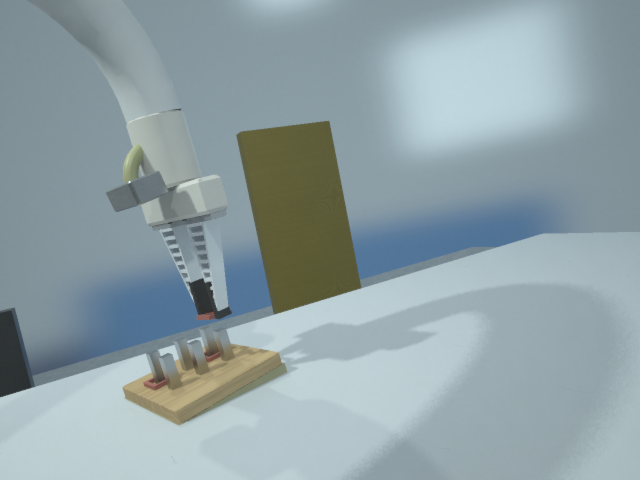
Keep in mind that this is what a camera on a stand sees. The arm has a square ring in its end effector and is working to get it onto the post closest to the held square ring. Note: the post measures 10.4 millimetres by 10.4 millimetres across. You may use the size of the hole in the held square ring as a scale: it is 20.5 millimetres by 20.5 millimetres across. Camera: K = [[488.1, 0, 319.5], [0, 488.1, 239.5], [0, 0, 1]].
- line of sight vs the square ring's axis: 84 degrees
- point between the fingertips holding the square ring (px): [214, 315]

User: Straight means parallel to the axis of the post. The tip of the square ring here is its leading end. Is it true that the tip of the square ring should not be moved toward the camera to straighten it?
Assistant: Yes

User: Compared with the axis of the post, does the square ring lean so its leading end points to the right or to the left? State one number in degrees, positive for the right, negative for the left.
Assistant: -7

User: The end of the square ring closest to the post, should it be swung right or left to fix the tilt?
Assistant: It should be swung right.
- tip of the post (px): [219, 329]
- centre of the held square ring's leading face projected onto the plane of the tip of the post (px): [218, 330]
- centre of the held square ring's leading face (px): [214, 317]
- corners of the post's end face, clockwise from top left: [213, 331], [221, 327], [226, 328], [217, 332]
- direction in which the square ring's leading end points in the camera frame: [0.17, 0.99, 0.00]
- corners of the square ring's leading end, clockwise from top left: [196, 320], [219, 313], [232, 313], [209, 320]
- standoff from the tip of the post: 15.3 mm
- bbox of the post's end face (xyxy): [213, 327, 226, 332]

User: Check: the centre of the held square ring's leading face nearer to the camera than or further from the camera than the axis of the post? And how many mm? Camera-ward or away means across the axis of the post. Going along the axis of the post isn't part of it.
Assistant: Unclear from this view: probably between 5.0 mm nearer and 12.0 mm further. I'd look again from closer, or from another side.
